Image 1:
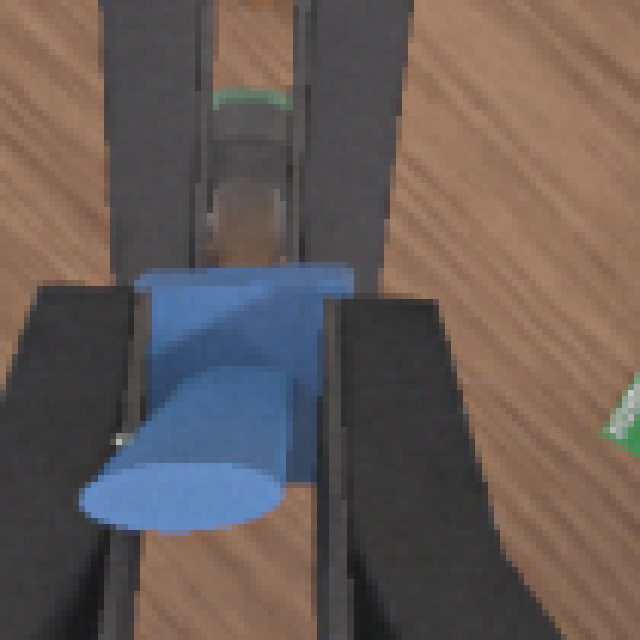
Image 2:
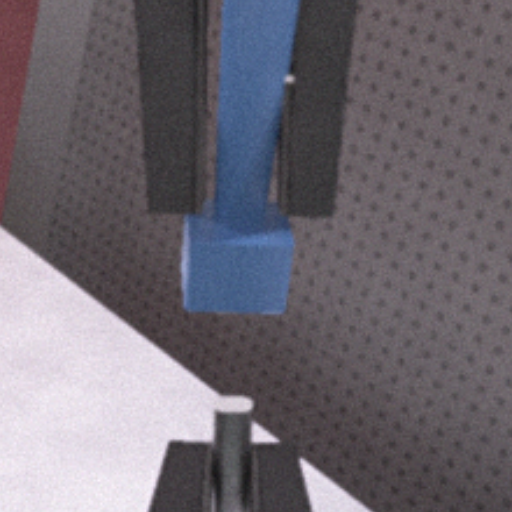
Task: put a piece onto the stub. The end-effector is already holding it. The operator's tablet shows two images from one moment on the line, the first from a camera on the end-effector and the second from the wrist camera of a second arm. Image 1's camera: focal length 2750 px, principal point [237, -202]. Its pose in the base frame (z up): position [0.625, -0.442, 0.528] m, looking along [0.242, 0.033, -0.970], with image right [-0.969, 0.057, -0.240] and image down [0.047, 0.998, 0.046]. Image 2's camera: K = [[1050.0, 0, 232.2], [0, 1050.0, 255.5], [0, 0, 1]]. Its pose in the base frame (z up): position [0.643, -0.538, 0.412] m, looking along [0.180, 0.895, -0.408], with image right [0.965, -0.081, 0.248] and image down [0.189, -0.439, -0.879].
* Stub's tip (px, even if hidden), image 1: [245, 313]
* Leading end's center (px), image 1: [250, 361]
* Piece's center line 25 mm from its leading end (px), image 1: [223, 415]
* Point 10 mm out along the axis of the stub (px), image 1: [244, 343]
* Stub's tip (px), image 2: [232, 404]
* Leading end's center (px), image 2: [232, 289]
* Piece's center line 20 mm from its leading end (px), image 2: [243, 174]
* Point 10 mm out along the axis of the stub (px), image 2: [233, 352]
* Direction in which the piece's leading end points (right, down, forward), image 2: [-0.08, 0.85, 0.53]
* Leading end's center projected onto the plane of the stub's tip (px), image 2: [229, 409]
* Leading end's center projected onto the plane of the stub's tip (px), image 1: [251, 294]
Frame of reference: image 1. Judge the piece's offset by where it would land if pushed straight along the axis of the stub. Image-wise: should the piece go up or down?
Down
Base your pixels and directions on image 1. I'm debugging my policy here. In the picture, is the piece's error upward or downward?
Upward
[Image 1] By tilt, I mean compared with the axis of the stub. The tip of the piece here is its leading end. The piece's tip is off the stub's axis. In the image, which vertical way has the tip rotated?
Down
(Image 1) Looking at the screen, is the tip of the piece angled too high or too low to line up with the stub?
Too low
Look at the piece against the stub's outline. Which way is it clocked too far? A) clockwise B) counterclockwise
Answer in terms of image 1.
B
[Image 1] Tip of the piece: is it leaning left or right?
Right.
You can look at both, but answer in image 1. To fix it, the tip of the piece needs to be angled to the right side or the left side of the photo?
It needs to be angled to the left side.
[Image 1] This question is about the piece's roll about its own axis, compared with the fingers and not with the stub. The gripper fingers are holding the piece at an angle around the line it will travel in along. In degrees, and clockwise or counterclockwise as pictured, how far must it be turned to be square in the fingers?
5 degrees, clockwise
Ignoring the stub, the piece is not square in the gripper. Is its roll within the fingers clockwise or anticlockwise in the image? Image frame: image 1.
Anticlockwise
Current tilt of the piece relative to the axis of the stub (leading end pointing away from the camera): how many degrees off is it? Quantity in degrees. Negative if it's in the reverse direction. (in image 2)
6
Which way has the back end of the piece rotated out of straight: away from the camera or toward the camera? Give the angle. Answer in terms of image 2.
Toward the camera, 6°
